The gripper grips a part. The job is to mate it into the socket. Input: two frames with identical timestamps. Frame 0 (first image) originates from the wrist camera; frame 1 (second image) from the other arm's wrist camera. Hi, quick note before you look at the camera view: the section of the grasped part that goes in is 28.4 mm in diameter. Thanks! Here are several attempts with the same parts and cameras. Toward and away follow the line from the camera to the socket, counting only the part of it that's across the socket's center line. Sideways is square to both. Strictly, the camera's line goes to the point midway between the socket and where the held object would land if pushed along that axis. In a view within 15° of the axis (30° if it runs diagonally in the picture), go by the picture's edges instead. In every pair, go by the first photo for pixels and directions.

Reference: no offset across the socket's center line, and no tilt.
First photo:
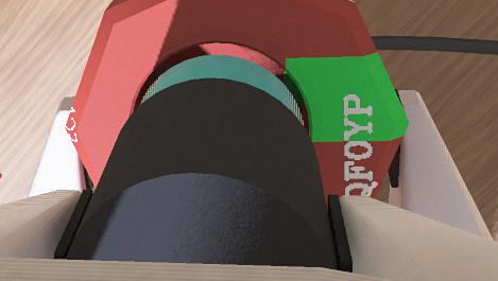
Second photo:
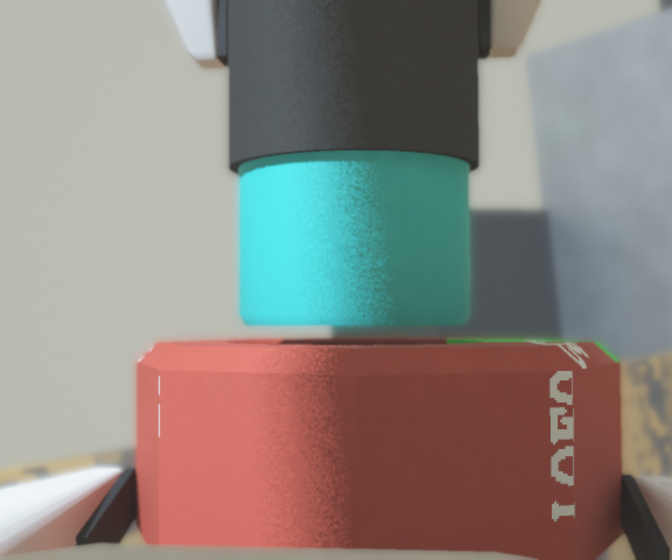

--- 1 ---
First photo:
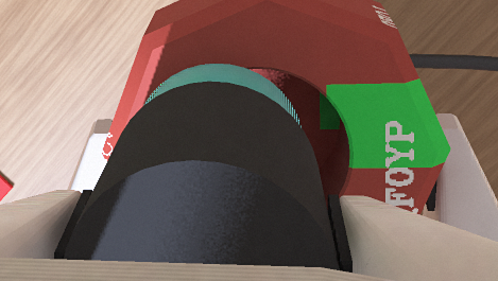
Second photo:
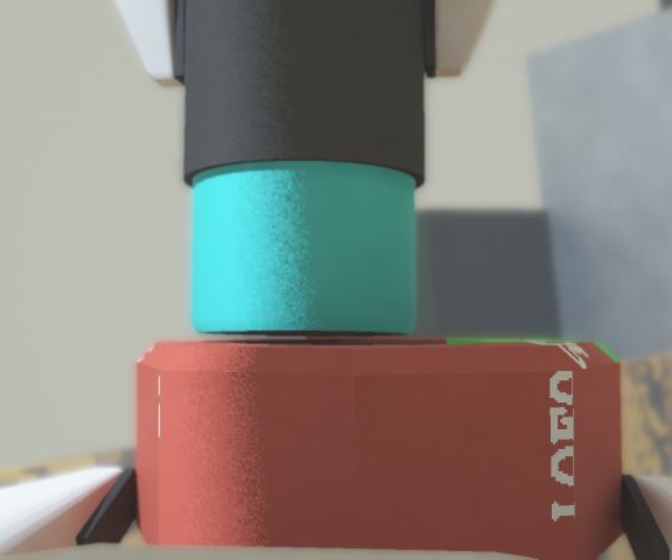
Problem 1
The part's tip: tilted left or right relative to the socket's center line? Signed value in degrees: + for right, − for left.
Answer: 0
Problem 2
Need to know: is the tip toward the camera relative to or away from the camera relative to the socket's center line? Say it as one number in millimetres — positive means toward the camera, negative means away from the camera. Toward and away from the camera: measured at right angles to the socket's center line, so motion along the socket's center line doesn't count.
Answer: +2.0
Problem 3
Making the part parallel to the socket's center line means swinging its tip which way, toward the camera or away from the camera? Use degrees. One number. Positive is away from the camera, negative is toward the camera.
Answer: -3

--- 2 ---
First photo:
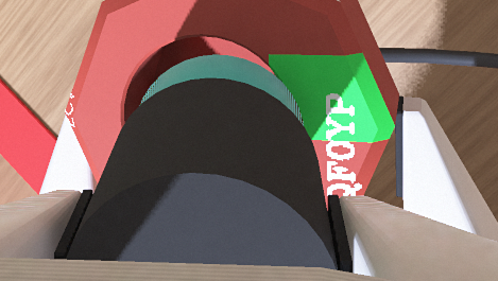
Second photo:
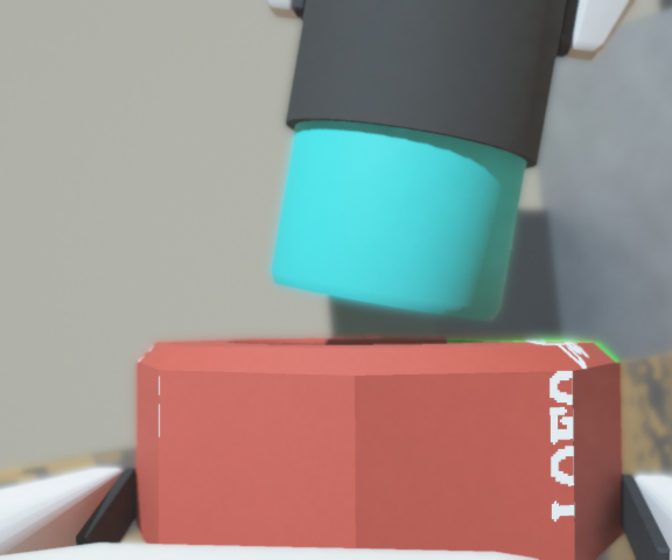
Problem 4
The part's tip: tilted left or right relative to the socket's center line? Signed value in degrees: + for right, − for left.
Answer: -10
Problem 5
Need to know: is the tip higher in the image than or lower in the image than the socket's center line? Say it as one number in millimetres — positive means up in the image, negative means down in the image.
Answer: -0.3
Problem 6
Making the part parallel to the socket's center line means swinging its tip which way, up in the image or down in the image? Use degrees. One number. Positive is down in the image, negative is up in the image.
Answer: +2

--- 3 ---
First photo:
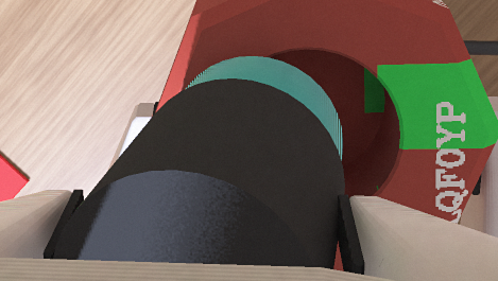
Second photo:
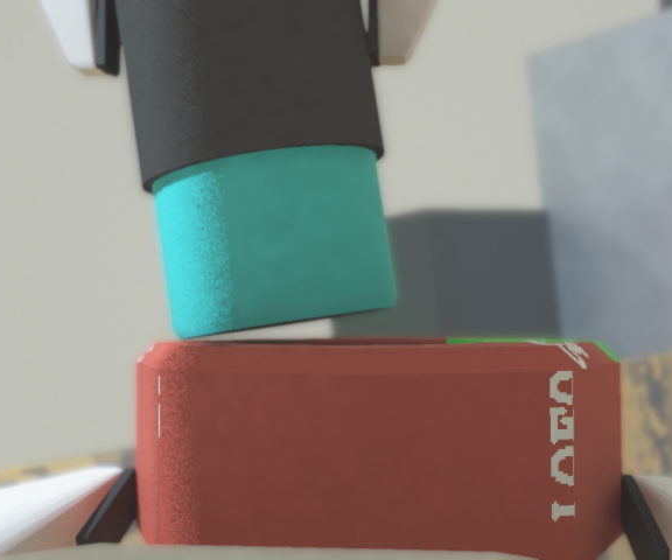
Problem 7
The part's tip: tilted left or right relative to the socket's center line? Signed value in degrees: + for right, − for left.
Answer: +8
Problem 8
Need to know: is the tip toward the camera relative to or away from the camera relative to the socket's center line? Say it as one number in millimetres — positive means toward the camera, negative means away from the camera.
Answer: +1.5

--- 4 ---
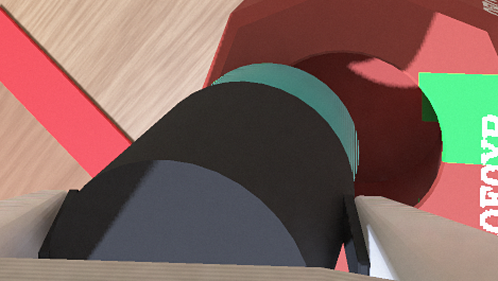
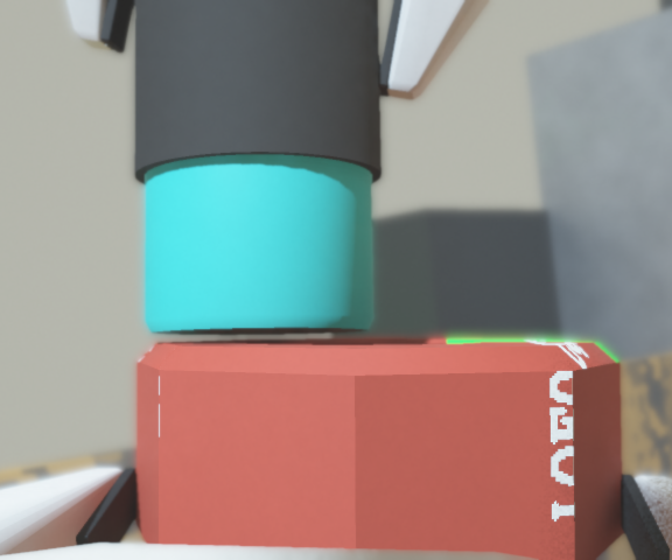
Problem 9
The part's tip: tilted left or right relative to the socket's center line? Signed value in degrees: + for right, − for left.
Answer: +2
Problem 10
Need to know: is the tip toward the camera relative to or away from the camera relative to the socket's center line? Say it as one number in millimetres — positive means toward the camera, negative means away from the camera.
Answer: -4.8
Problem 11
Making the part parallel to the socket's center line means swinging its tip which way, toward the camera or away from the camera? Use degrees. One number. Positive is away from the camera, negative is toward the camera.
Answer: -2

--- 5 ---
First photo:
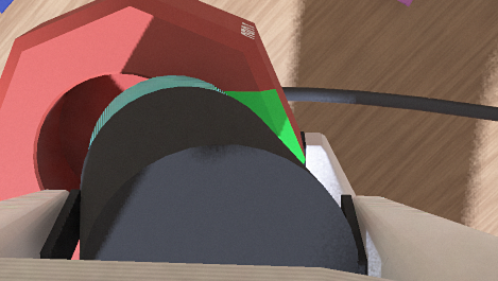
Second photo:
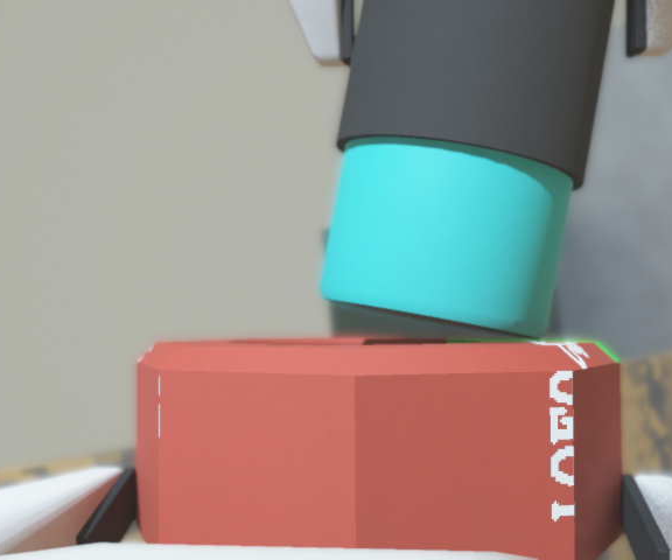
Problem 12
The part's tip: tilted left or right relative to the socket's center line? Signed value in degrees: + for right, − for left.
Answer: -9
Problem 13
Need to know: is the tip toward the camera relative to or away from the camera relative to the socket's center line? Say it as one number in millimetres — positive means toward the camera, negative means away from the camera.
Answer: +5.0
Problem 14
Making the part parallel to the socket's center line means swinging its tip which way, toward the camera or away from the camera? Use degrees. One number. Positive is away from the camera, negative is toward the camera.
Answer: -6
